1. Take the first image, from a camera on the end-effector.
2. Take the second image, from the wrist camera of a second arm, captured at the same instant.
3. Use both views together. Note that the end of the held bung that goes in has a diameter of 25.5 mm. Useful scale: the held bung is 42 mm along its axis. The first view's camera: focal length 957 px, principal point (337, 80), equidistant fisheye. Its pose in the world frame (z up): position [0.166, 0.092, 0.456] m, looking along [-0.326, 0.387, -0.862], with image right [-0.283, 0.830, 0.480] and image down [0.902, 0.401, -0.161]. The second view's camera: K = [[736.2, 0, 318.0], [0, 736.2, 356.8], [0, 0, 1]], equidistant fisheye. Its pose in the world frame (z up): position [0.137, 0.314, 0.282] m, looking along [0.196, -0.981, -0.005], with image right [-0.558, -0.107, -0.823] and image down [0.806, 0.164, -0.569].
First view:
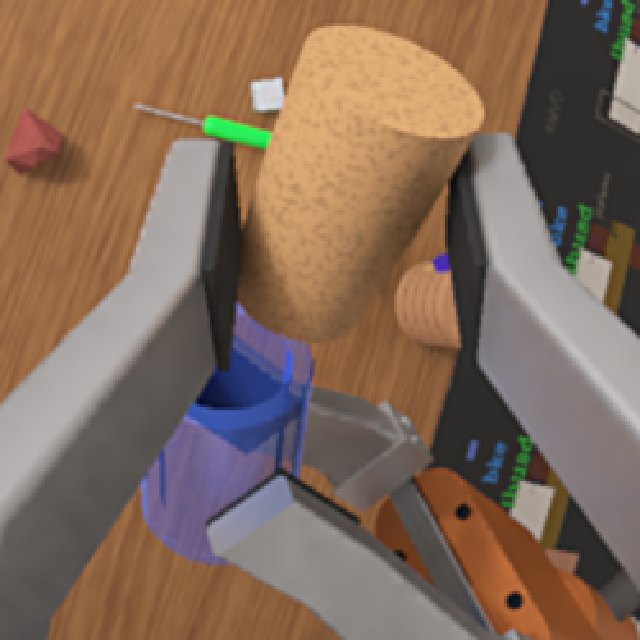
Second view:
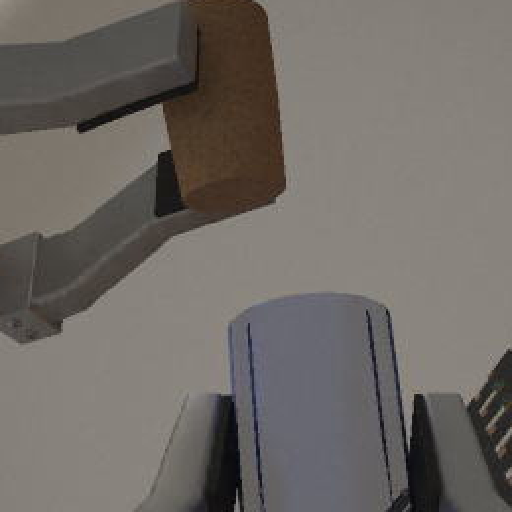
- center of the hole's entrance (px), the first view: (224, 359)
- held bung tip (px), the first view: (295, 292)
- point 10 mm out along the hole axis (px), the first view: (226, 321)
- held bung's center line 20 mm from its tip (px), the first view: (338, 199)
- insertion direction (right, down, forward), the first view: [-0.11, 0.87, 0.49]
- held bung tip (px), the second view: (234, 194)
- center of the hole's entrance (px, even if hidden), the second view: (309, 324)
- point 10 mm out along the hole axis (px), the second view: (304, 280)
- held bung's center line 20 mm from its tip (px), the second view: (221, 111)
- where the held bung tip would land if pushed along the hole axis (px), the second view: (241, 317)
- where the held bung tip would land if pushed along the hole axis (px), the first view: (282, 405)
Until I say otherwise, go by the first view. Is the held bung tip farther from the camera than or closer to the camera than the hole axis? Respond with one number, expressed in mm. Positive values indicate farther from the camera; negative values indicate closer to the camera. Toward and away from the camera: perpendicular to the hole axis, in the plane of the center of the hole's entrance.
-10.4
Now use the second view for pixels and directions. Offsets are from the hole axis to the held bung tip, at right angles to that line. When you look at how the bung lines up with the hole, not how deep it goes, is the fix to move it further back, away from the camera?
Yes
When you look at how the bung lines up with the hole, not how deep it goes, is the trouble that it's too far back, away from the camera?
No
